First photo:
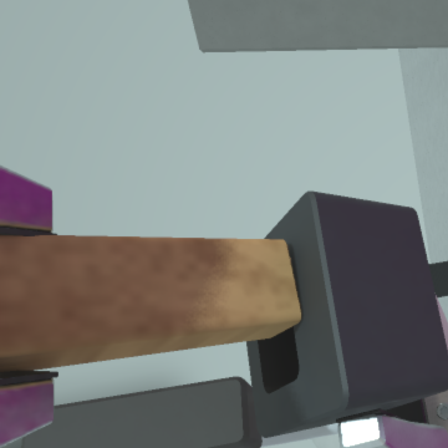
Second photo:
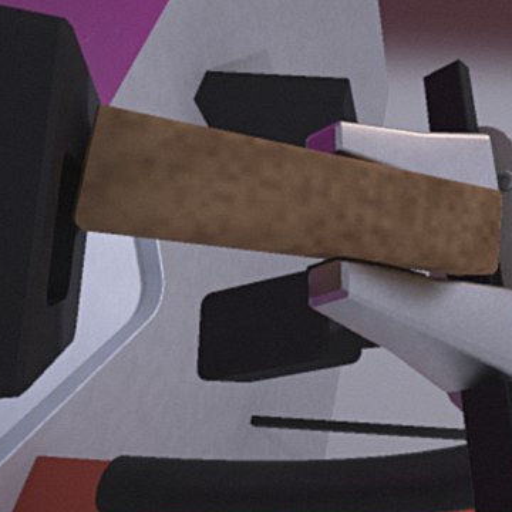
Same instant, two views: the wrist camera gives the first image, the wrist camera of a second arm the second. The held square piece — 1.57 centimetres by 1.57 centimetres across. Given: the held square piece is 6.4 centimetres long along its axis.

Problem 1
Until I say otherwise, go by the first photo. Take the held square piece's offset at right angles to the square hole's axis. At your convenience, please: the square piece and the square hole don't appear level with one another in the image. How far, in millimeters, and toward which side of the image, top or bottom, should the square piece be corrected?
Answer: Toward the bottom, 10 mm
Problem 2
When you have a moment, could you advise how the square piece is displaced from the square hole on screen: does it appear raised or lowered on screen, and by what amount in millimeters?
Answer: Raised, 10 mm
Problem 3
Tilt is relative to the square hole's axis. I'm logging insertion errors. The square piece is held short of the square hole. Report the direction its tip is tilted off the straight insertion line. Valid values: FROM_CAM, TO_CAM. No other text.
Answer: FROM_CAM
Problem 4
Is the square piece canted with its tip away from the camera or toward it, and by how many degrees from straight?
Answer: Tip away from the camera, 3°
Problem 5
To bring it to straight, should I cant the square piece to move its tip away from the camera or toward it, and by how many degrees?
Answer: Tip toward the camera, 3°
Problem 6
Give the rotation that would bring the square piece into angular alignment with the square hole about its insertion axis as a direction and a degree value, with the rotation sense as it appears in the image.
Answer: anticlockwise 3 deg
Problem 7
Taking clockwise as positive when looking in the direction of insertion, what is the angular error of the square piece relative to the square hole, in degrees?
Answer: 3°
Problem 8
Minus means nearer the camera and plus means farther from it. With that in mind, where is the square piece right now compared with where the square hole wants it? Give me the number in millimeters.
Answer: -4 mm
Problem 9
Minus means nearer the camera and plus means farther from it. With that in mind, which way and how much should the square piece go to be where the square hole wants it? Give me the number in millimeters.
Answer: +4 mm
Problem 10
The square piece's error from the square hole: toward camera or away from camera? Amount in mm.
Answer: Toward camera, 4 mm.
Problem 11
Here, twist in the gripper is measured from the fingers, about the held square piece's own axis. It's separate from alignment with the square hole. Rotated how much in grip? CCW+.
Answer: +15°
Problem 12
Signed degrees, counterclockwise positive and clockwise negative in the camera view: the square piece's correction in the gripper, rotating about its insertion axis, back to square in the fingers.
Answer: -15°
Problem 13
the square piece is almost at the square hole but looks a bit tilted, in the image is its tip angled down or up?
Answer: its tip is angled up.
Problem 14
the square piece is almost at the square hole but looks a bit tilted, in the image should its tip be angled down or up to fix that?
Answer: its tip should be angled down.
